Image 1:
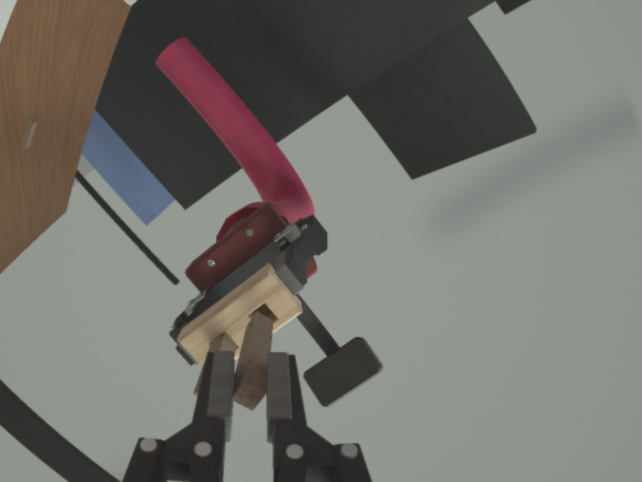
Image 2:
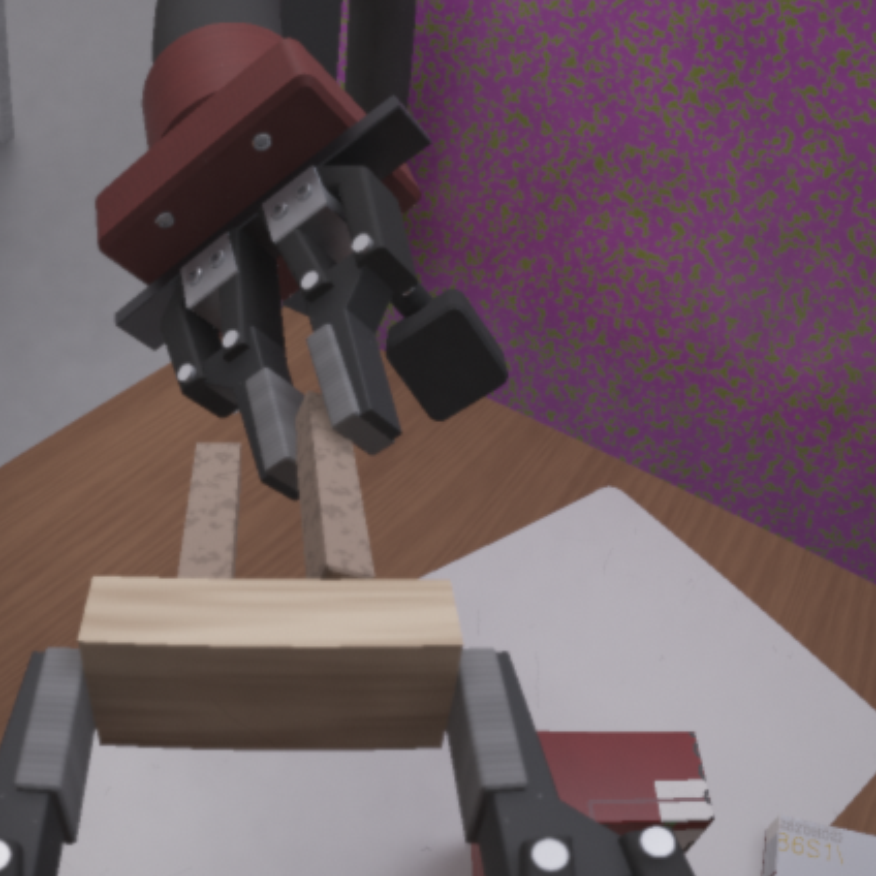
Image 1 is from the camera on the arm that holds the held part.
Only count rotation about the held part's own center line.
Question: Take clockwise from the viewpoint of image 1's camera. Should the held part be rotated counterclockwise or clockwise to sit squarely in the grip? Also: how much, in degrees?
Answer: Counterclockwise, 29.5°
